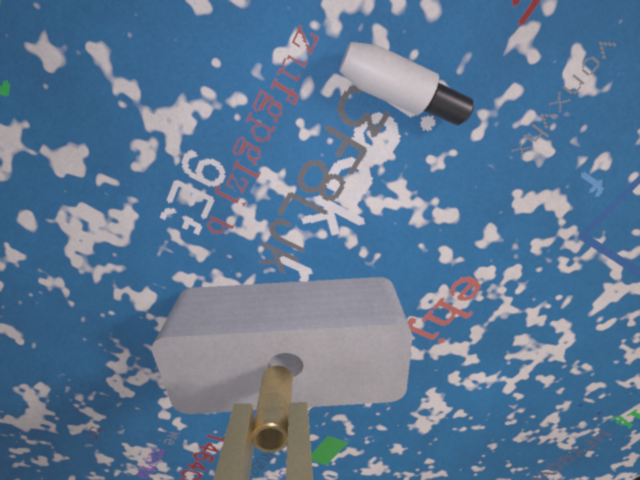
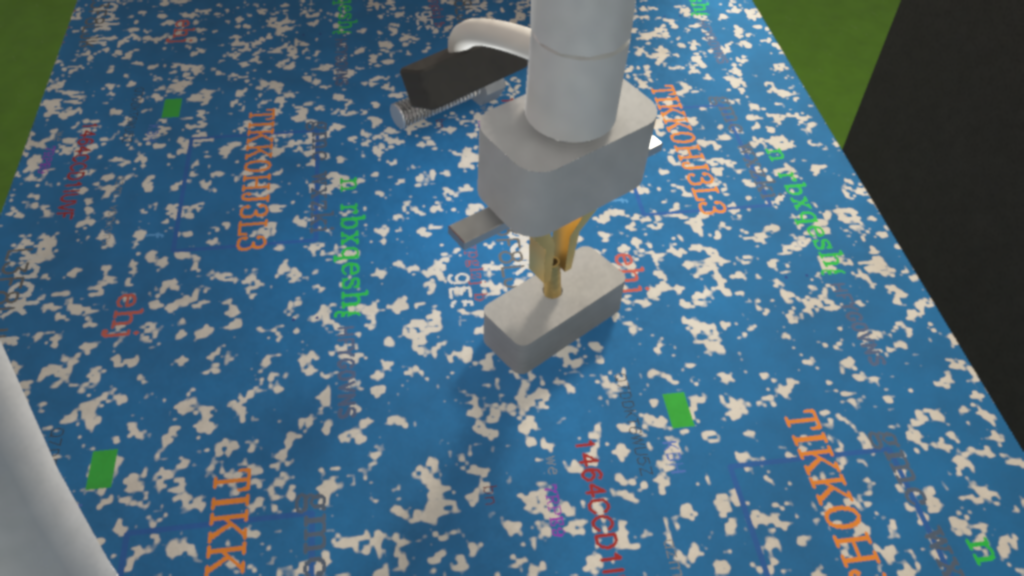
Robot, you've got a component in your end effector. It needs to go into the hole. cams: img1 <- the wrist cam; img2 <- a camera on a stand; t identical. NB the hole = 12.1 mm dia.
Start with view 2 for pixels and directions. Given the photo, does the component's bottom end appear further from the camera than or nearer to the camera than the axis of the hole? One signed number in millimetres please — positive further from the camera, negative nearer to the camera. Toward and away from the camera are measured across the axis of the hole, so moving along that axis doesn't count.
-4

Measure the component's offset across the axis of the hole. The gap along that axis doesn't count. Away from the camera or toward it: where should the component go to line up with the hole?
Away from it

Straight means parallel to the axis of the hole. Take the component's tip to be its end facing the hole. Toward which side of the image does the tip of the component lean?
Right

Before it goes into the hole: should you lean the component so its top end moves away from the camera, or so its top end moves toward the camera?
toward
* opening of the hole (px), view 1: x=285, y=365
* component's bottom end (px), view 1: x=277, y=378
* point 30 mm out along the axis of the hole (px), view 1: x=279, y=455
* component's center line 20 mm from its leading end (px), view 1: x=271, y=427
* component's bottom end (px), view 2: x=552, y=292
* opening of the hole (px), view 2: x=552, y=290
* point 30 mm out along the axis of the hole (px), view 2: x=556, y=255
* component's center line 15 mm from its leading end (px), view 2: x=551, y=273
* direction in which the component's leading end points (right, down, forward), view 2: [0.07, 0.75, 0.66]
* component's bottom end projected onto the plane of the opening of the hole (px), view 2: x=552, y=295
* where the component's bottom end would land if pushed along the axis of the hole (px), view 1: x=278, y=372

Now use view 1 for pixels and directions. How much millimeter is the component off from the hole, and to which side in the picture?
2 mm to the left

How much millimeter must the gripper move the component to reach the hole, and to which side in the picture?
2 mm to the right

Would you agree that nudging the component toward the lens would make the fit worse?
No
